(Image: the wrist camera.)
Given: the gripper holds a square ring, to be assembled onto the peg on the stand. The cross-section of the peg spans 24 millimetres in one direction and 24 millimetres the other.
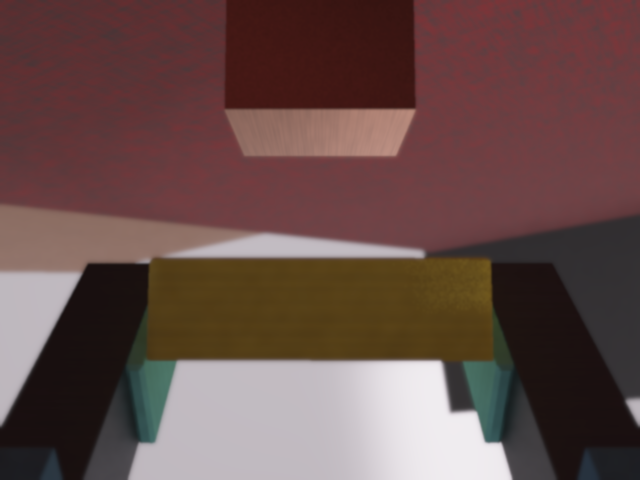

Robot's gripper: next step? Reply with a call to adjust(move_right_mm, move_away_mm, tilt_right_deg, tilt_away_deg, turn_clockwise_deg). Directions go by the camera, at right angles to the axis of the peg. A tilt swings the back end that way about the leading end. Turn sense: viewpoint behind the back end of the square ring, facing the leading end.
adjust(0.0, 0.0, 0, 0, 0)
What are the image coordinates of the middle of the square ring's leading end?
[320, 271]
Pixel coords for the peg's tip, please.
[320, 135]
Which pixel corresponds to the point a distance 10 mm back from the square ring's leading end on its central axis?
[319, 344]
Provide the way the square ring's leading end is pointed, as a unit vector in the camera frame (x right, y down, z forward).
[0.00, -0.99, 0.13]
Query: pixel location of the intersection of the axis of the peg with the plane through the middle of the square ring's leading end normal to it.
[320, 271]
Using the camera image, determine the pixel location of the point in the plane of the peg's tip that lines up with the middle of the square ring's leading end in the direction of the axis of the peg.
[320, 135]
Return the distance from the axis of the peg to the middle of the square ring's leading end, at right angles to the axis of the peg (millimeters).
0.0 mm
